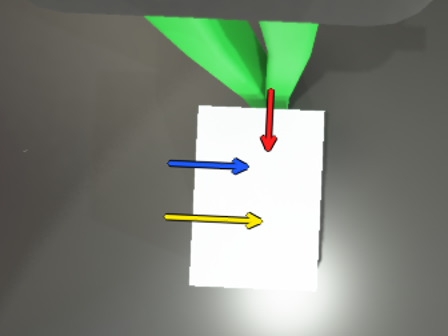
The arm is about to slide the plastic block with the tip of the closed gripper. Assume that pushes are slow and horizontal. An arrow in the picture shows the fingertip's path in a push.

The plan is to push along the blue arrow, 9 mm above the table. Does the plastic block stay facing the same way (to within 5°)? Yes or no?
No
